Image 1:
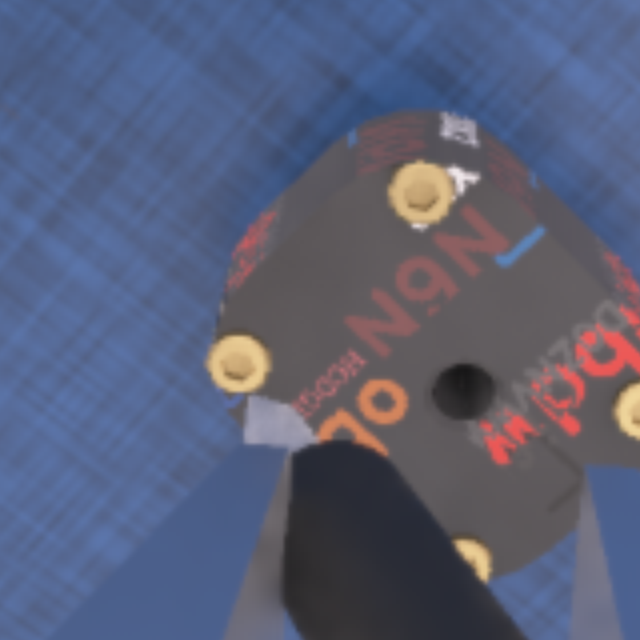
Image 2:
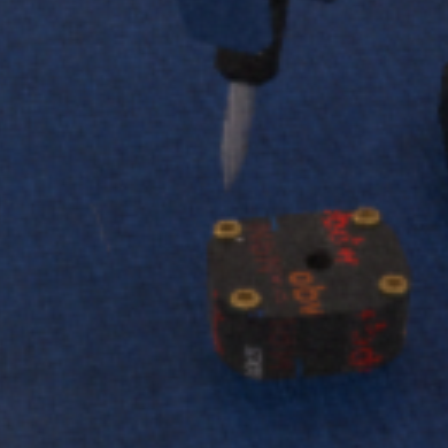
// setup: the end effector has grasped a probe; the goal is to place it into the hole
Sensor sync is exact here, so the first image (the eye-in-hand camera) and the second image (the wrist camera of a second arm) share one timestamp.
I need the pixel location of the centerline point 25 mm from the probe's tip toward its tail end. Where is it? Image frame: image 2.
(246, 66)
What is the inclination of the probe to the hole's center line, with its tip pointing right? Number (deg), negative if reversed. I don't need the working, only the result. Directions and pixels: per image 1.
-17
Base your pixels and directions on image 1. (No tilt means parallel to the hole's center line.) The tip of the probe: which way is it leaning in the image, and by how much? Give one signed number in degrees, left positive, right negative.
17°
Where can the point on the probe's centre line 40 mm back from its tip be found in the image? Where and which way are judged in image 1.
(391, 611)
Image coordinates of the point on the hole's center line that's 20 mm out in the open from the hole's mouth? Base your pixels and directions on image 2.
(323, 180)
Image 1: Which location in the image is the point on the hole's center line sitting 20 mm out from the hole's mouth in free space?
(470, 489)
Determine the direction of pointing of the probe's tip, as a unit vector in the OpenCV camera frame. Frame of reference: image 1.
[-0.30, -0.34, 0.89]
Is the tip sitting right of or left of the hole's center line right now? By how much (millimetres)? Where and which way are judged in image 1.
Left, 19.4 mm
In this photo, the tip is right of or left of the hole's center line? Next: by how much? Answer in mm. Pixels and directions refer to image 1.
Left, 19.4 mm
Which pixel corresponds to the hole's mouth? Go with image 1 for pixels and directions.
(464, 396)
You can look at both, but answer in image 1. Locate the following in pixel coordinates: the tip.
(252, 398)
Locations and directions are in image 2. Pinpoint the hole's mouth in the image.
(319, 258)
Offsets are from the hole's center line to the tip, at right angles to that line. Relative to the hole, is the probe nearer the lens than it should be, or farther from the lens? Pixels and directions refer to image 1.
Nearer
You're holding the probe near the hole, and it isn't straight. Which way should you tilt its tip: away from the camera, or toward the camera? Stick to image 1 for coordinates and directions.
toward
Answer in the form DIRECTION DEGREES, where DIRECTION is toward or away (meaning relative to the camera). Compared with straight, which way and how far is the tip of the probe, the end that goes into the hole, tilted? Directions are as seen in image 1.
away 3
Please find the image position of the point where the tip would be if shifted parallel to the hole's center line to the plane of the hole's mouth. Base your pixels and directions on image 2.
(228, 284)
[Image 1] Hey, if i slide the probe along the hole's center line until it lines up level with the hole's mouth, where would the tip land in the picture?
(269, 296)
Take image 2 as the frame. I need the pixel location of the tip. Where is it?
(227, 190)
